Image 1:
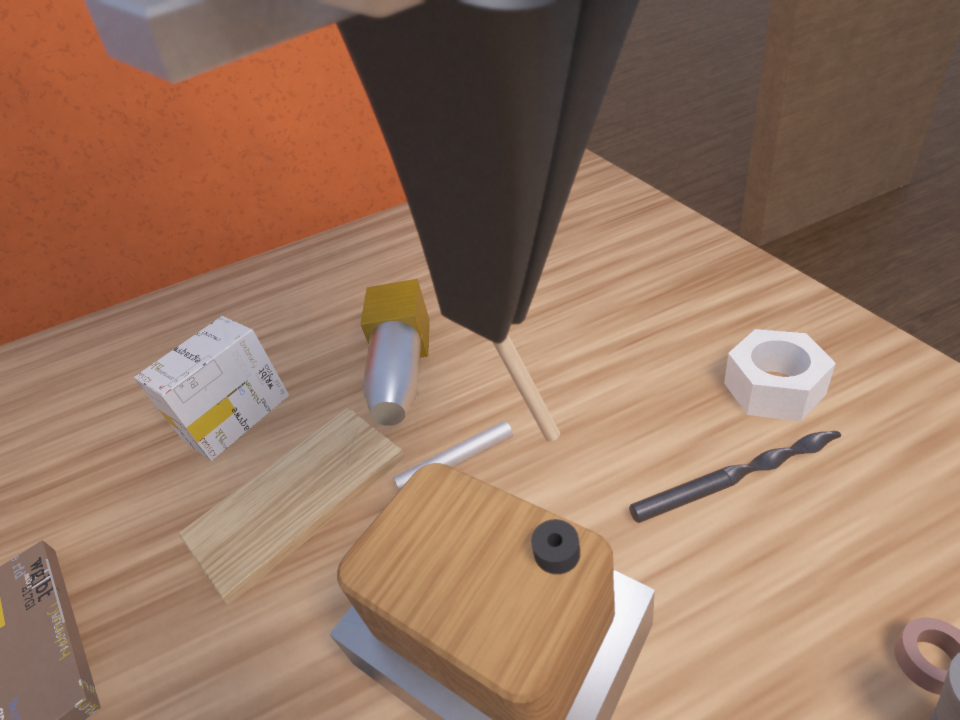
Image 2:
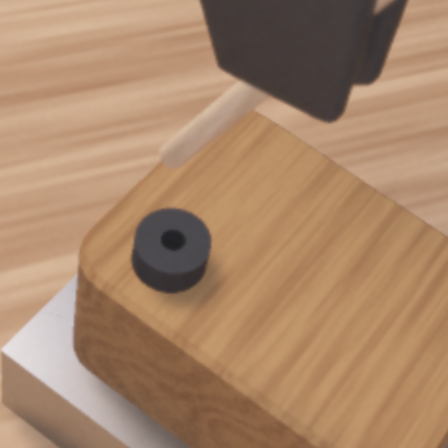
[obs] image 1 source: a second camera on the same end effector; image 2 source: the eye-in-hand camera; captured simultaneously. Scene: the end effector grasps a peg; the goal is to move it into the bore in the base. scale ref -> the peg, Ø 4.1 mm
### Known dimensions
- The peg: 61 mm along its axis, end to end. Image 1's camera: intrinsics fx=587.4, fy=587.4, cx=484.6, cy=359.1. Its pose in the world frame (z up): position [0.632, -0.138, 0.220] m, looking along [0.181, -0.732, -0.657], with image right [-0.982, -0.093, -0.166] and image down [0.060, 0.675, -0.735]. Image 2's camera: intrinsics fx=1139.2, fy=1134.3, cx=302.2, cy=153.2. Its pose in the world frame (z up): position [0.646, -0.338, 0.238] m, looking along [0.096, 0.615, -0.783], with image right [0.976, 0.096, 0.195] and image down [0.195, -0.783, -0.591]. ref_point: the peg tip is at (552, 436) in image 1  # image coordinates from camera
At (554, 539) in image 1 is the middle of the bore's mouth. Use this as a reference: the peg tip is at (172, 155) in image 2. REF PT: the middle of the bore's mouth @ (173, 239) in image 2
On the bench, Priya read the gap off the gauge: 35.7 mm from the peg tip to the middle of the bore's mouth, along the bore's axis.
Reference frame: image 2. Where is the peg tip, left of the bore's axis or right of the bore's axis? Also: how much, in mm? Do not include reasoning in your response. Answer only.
Left, 3 mm
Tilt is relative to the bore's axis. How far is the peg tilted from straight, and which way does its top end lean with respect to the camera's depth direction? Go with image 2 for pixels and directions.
13 degrees, top end toward the camera
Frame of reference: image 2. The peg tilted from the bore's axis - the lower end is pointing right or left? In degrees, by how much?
Left, 19°
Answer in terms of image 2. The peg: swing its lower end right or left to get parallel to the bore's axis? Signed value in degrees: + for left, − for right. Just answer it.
-19
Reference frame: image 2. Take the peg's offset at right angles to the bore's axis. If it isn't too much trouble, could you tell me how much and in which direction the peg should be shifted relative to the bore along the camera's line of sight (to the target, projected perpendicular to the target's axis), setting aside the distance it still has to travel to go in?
8 mm away from the camera
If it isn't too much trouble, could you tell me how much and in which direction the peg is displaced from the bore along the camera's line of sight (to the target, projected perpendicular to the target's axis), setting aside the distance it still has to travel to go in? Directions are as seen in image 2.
8 mm toward the camera
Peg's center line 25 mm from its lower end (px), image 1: (510, 357)
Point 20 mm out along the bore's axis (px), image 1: (548, 499)
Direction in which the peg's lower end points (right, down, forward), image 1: [0.45, 0.80, 0.39]
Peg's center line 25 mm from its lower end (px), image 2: (246, 95)
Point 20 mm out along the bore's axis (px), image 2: (186, 174)
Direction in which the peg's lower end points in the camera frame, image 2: [-0.47, 0.31, 0.82]
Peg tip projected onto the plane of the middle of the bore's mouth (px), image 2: (150, 277)
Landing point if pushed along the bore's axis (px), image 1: (563, 514)
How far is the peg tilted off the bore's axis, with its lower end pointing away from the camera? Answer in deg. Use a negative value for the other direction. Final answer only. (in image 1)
-16
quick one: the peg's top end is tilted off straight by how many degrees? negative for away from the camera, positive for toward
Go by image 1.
-16°
